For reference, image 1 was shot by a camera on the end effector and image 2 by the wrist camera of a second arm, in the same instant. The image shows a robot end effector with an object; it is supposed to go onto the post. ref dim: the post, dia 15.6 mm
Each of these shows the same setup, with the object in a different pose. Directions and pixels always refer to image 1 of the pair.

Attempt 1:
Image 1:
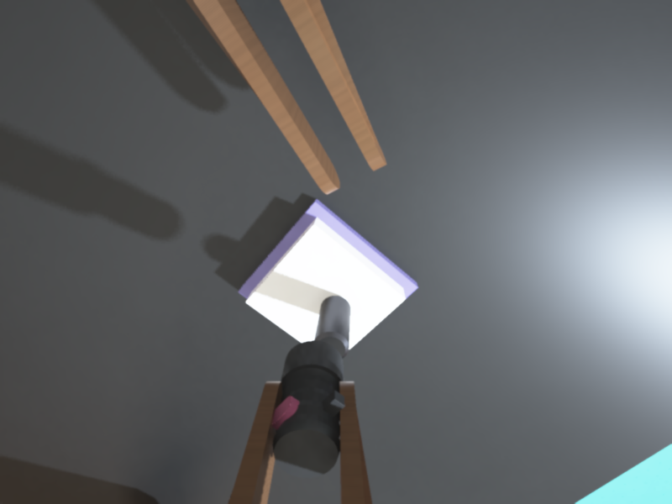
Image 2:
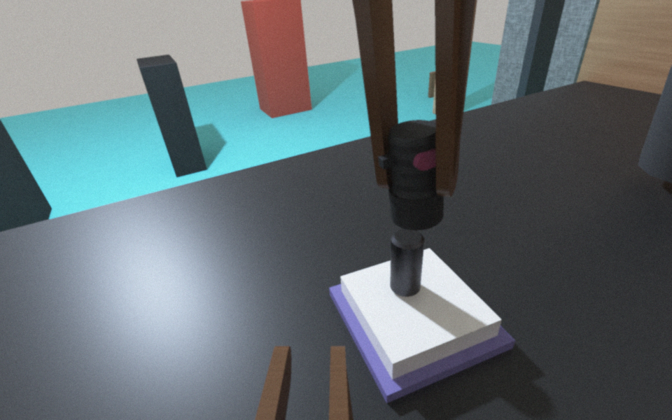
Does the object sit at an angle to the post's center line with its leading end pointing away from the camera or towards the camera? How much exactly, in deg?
away, 4°
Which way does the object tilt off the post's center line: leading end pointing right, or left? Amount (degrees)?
left, 3°
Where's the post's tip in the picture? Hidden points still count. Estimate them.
(330, 349)
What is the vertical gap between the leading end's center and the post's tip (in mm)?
16.1 mm

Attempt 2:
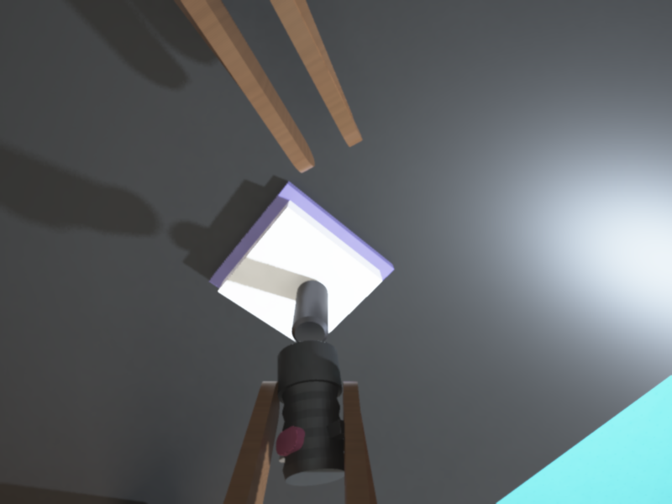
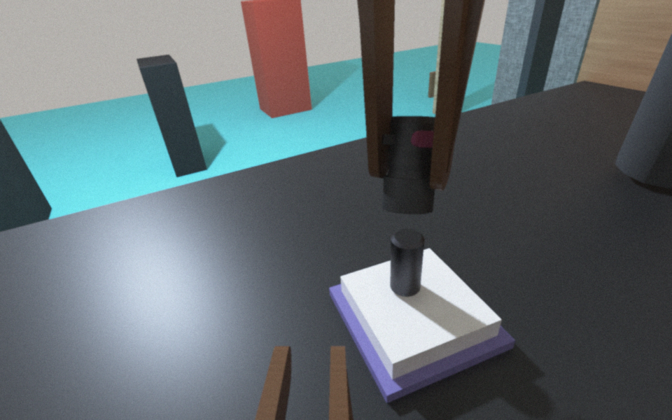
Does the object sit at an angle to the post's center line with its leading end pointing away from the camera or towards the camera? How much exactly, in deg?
towards, 20°
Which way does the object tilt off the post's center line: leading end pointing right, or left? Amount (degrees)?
left, 7°
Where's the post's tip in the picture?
(309, 334)
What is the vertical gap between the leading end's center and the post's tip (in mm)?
16.7 mm

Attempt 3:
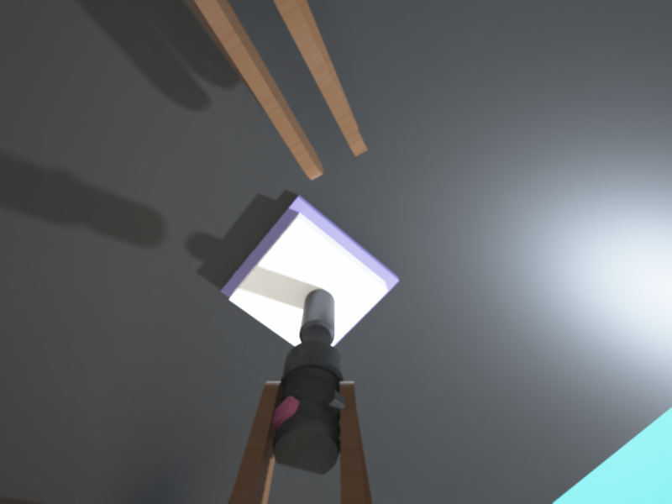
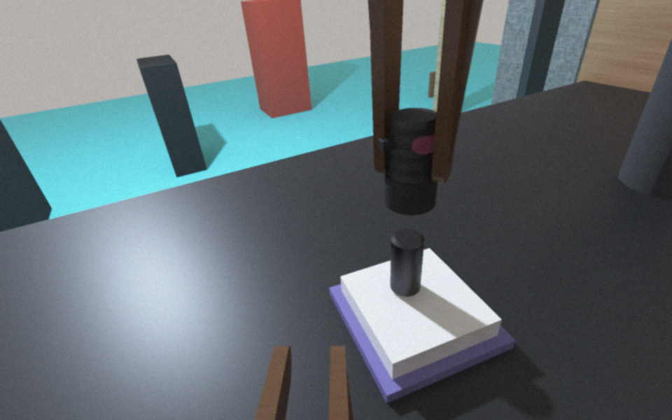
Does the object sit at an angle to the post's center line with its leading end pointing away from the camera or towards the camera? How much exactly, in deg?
0°
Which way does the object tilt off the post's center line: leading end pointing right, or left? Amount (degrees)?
0°
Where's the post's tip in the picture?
(316, 337)
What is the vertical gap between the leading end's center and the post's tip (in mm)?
18.7 mm

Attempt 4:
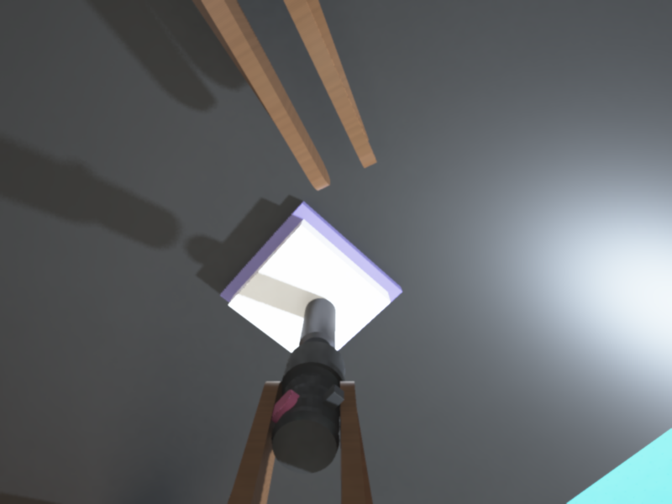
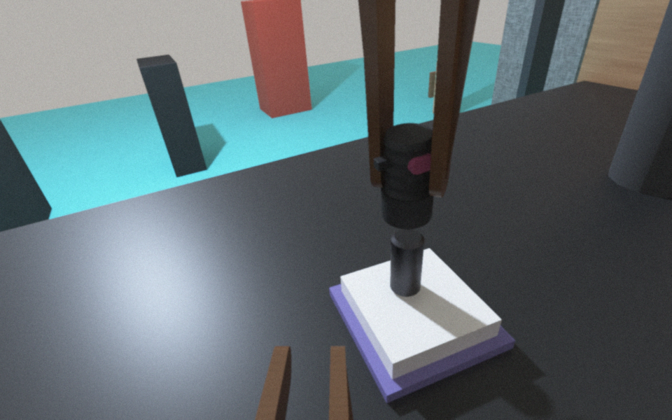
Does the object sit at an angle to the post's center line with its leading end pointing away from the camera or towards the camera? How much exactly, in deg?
away, 6°
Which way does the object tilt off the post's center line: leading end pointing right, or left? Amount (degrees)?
right, 1°
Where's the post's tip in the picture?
(316, 350)
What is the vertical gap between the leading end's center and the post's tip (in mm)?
13.8 mm
